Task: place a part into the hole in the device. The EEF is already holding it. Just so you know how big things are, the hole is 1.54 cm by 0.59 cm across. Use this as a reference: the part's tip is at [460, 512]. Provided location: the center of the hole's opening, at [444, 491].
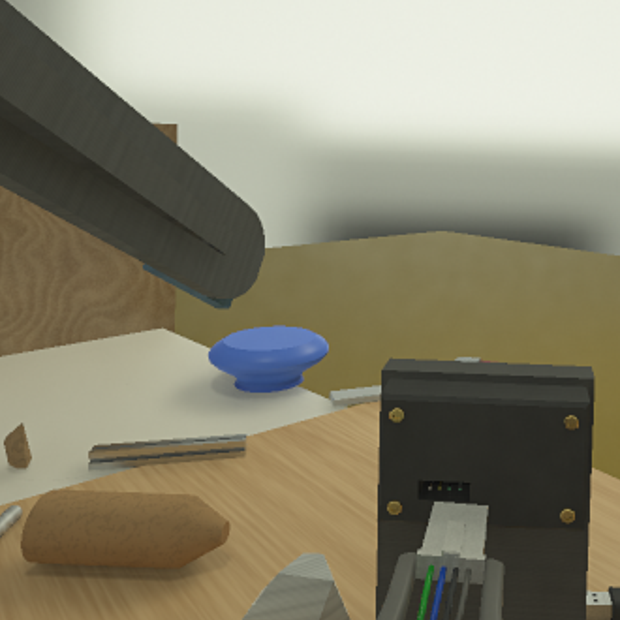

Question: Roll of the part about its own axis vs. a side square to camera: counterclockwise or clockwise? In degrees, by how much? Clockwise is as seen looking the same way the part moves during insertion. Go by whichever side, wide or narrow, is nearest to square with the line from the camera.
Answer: counterclockwise, 7°
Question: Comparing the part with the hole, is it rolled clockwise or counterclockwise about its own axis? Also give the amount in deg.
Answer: clockwise, 2°
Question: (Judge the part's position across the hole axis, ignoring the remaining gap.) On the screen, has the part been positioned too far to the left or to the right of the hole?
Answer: It has been positioned too far to the right.
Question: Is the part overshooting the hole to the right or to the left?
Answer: right
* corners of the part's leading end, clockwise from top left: [434, 500], [488, 505], [486, 524], [433, 520]
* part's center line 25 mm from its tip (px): [450, 567]
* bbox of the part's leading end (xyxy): [433, 500, 488, 524]
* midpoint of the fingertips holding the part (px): [451, 563]
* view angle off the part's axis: 29°
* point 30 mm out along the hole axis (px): [428, 551]
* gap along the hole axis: 11.7 mm
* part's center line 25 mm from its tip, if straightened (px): [450, 567]
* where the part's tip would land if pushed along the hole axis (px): [464, 491]
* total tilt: 0°
